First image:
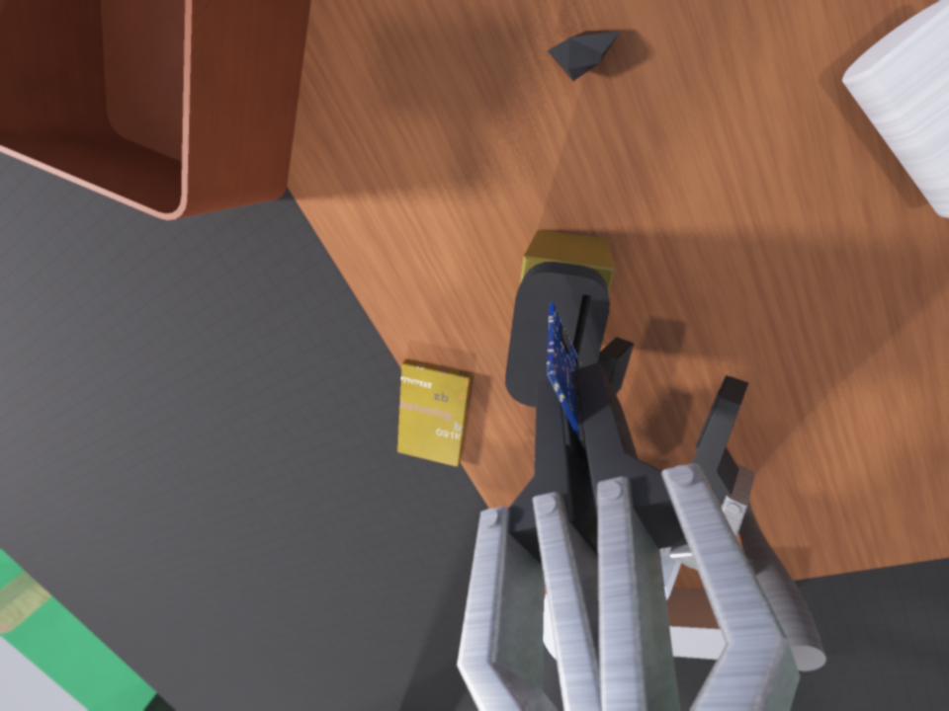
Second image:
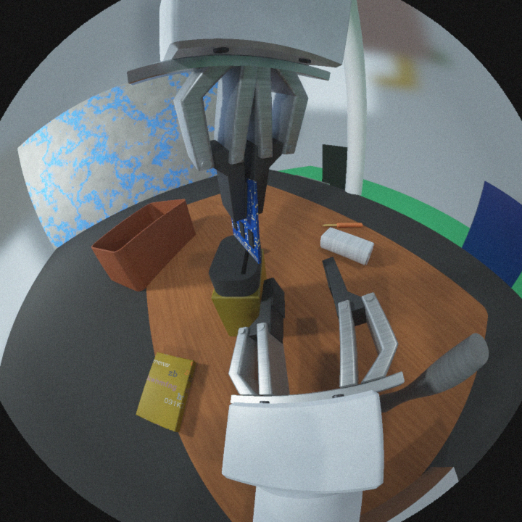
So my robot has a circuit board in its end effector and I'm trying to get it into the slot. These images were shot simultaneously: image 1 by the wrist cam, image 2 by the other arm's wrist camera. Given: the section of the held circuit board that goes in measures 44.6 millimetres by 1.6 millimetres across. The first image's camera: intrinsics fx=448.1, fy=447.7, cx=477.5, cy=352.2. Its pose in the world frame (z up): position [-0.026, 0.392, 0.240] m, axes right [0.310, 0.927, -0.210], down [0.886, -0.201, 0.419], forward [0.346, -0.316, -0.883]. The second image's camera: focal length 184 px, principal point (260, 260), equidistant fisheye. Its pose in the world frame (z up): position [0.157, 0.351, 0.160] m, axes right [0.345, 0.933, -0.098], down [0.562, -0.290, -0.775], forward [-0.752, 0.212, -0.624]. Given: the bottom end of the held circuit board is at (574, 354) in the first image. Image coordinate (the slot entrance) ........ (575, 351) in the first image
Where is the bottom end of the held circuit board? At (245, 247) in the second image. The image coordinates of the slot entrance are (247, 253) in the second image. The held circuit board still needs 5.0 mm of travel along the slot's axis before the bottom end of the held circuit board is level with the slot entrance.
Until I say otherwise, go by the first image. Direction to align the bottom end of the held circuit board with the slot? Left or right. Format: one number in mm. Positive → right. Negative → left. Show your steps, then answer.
Leading end at (574, 354), slot at (575, 351)
Gap along the axis ≈ 5.0 mm
Pushed straight in, it lands at (574, 348)
Its miss has a component of 0.8 px left
Scale that way ≈ 2.64 px/mm
Offset = 0.8 / 2.64 = 0.3 mm
So: 0.3
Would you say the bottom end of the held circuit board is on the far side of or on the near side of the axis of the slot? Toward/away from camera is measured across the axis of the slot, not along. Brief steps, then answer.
The first image: leading end at (574, 354), slot at (575, 351)
The second image: leading end at (245, 247), slot at (247, 253)
Let g be the gap along the axis, d the offset away from the first image's camera, and s the offset to the right in the first image
s ≈ -0.3 mm
In the first image it looks 1.0 mm out along the axis: 0.42 g + 0.91 d = 1.0
In the second image it looks 4.7 mm out along the axis: 0.81 g - 0.58 d - 0.05 s = 4.7
Solving: g = 4.9 mm, d = -1.2 mm
So: Near side
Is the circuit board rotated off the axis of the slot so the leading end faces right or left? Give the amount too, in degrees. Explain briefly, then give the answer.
Leading end at (574, 354)
10 mm back along its center line: (575, 366)
If it were straight, that would be at (574, 365)
The difference has a component of 1.7 px right
At about 2.86 px/mm, that's 1.7 / 2.86 = 0.6 mm
Its tail end leans asin(0.6 / 10) = 3° that way, so its leading end points left
So: Left, 3°
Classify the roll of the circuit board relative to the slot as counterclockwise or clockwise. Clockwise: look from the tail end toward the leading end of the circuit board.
Counterclockwise
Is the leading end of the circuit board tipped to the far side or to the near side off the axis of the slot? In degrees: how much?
0°
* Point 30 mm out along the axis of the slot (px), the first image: (574, 389)
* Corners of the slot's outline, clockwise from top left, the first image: (582, 294), (591, 295), (569, 402), (561, 400)
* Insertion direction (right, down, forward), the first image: [0.21, -0.42, 0.88]
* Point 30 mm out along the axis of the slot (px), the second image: (240, 218)
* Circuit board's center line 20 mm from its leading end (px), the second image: (243, 223)
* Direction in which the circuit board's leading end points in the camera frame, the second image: [0.04, 0.78, 0.63]
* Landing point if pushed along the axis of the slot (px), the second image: (246, 252)
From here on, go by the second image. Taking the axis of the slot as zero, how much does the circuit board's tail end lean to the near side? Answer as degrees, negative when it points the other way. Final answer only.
1
